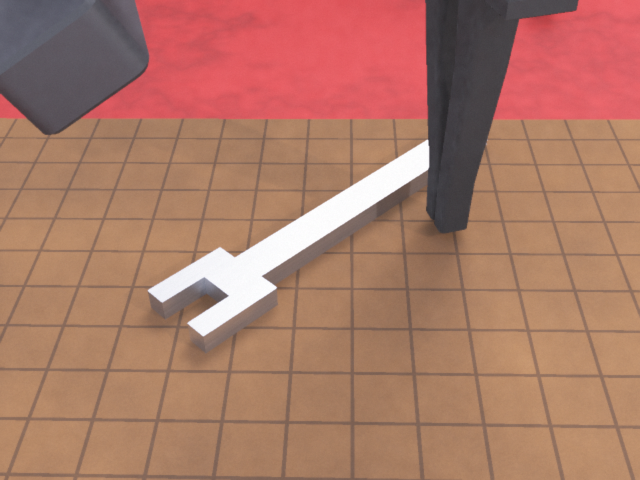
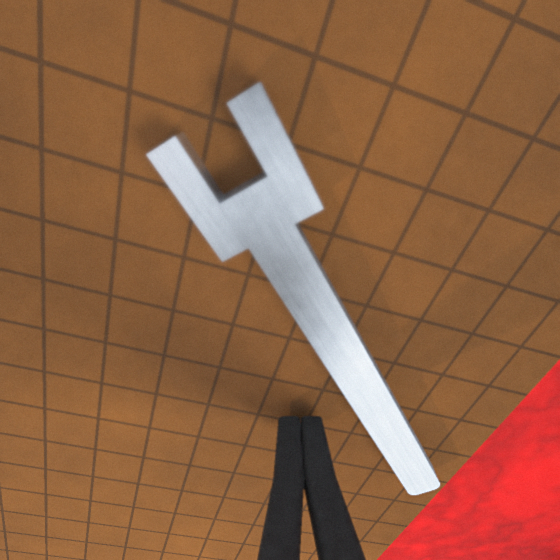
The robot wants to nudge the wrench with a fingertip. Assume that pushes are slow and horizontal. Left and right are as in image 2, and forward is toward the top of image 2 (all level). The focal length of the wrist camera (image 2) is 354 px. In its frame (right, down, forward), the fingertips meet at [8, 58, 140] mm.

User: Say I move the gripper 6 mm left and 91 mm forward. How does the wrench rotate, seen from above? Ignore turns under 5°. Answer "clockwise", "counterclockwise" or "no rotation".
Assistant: clockwise

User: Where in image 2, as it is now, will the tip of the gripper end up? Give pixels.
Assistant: [286, 200]

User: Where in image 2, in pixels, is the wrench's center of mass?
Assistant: [337, 340]

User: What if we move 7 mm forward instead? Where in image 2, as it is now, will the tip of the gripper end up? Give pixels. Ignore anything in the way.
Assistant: [300, 413]

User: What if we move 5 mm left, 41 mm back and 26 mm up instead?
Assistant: [288, 552]
